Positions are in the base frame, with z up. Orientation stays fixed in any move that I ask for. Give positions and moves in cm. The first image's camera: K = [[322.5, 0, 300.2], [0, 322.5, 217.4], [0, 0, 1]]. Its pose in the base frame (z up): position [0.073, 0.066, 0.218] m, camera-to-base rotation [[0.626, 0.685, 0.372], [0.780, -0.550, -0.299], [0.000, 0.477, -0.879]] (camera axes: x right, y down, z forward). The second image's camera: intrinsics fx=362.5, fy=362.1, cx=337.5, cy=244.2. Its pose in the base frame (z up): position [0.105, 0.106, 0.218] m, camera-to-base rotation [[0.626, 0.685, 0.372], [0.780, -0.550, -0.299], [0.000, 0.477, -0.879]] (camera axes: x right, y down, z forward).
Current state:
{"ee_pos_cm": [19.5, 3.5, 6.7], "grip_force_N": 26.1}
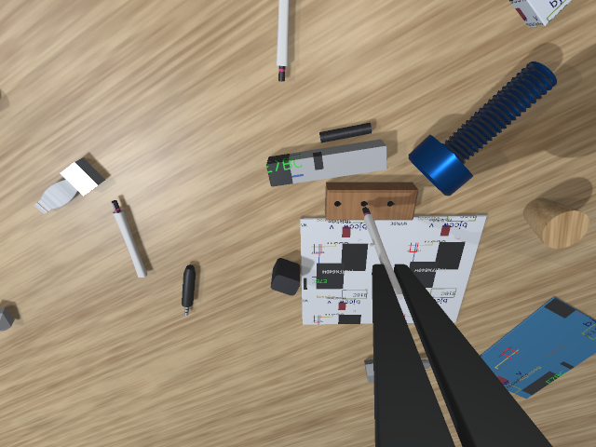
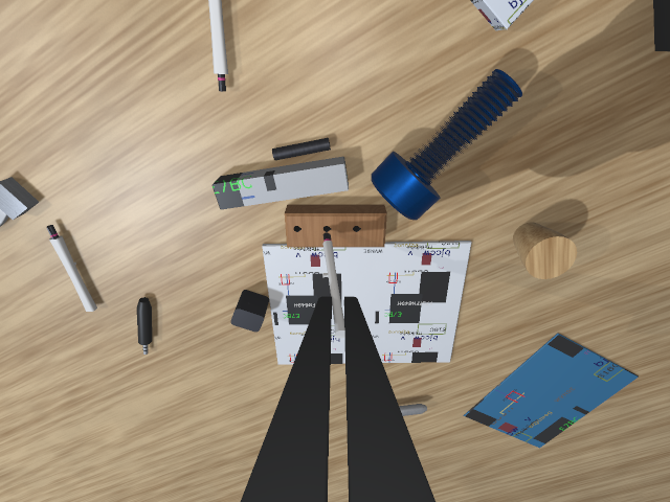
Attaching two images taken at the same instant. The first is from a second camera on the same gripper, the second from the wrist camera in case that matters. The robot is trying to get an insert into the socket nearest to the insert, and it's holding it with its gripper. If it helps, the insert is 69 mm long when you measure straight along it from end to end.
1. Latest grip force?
26.1 N
